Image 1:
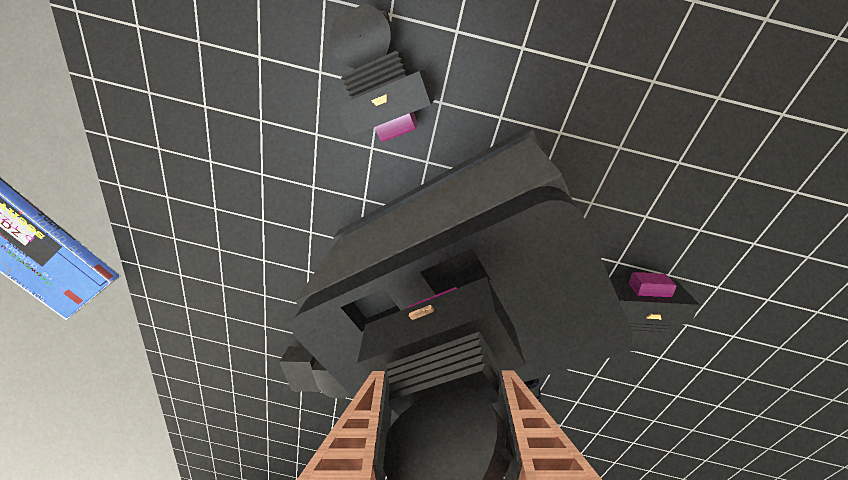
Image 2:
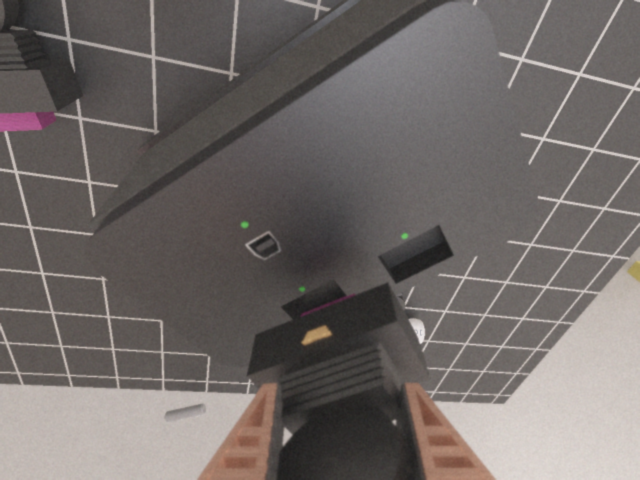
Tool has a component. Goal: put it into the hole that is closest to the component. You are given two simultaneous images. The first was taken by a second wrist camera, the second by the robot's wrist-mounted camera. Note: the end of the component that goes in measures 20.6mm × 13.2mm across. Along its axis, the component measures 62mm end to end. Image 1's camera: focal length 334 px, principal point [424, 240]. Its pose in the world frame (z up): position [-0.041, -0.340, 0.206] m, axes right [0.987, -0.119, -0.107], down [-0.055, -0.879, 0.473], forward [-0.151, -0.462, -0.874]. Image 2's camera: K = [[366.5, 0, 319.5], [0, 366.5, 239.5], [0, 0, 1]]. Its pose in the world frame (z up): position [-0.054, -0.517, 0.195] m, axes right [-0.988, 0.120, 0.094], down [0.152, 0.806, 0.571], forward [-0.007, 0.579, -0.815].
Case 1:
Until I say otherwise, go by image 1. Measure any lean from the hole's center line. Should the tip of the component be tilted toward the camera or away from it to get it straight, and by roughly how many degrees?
Away from the camera, 3°
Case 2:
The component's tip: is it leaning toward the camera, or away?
toward
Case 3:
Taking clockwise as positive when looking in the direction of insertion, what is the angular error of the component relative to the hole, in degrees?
3°
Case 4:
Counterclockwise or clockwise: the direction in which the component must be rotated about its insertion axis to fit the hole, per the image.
counterclockwise
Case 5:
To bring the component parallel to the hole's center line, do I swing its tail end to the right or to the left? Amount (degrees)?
6° left
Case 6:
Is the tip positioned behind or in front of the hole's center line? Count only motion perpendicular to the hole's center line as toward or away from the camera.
Behind
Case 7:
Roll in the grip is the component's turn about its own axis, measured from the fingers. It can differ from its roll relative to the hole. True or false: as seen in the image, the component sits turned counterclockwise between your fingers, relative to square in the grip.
True
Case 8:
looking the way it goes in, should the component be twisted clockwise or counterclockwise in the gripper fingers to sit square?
clockwise
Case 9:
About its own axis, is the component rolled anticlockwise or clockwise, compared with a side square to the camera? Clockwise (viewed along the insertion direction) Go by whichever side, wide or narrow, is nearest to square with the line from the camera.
Anticlockwise
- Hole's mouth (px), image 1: [455, 275]
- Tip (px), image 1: [439, 307]
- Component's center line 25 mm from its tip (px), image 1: [441, 363]
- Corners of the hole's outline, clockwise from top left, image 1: [419, 271], [472, 248], [490, 279], [439, 300]
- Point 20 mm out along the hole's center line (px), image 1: [453, 308]
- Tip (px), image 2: [336, 315]
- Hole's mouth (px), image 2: [317, 305]
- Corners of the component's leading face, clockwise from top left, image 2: [302, 313], [354, 293], [369, 317], [319, 336]
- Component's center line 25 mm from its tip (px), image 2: [338, 376]
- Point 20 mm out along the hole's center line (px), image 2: [322, 348]
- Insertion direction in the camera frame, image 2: [-0.09, -0.57, 0.82]
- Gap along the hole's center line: 12.2 mm
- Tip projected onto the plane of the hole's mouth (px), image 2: [331, 291]
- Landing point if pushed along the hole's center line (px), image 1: [441, 288]
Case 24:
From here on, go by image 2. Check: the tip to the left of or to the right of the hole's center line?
Right
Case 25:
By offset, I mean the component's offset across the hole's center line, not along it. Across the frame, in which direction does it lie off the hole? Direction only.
right
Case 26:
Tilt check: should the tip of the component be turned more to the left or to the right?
left
